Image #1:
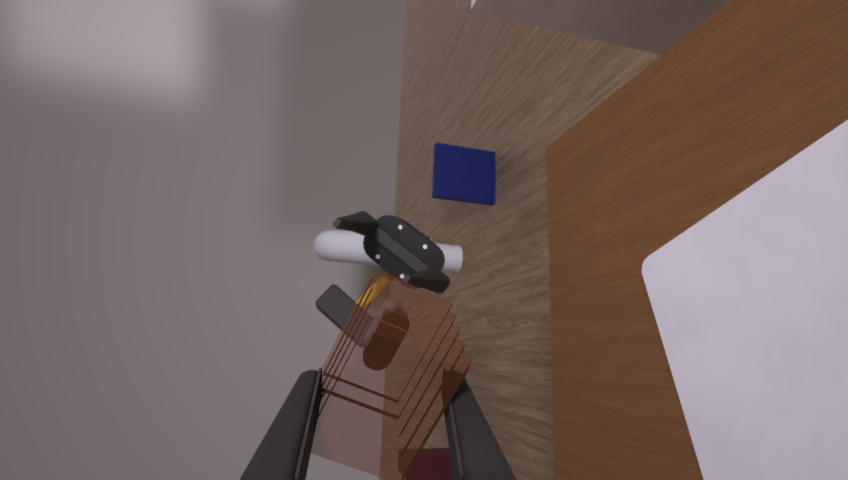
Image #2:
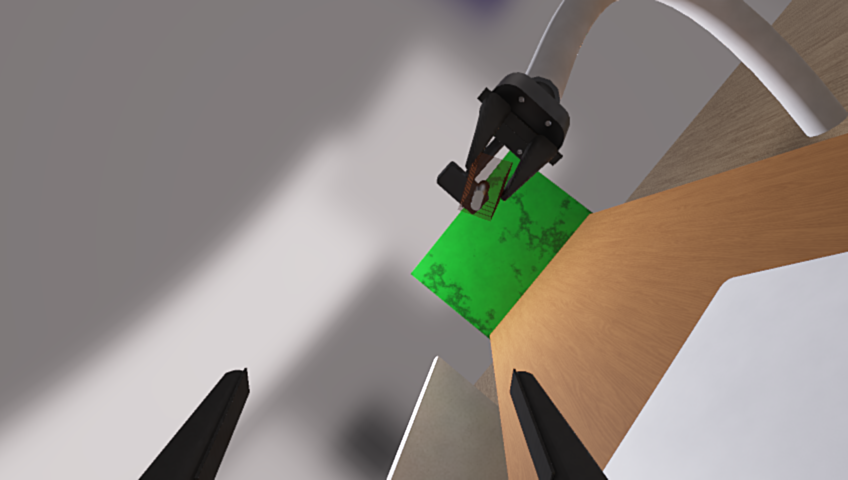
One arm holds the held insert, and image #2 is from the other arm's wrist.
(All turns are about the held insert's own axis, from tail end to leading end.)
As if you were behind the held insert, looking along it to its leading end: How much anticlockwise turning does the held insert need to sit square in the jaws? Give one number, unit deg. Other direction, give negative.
24

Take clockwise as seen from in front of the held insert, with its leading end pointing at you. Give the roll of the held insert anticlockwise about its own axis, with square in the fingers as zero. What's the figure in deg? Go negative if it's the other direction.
24

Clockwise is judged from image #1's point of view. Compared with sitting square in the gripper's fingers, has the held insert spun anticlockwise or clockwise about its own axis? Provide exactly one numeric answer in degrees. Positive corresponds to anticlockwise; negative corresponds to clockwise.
-24

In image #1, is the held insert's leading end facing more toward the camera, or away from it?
away
